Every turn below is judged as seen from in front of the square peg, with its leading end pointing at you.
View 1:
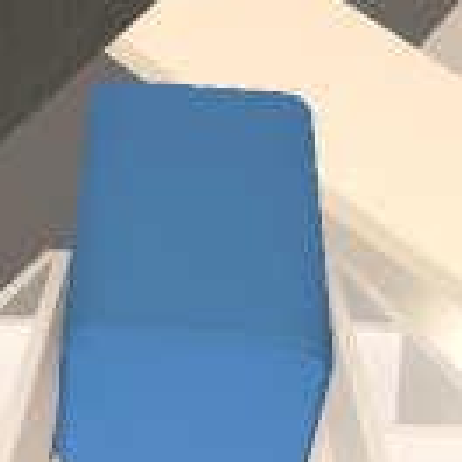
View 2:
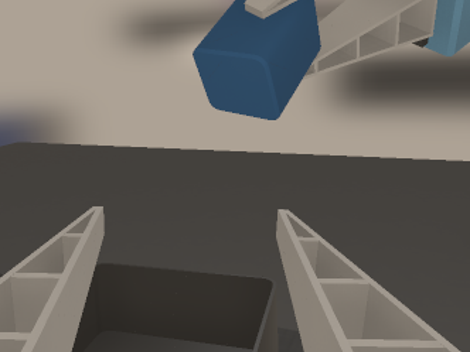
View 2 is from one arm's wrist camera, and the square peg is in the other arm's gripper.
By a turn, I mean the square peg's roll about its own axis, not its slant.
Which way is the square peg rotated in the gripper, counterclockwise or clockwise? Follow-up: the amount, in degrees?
4 degrees counterclockwise
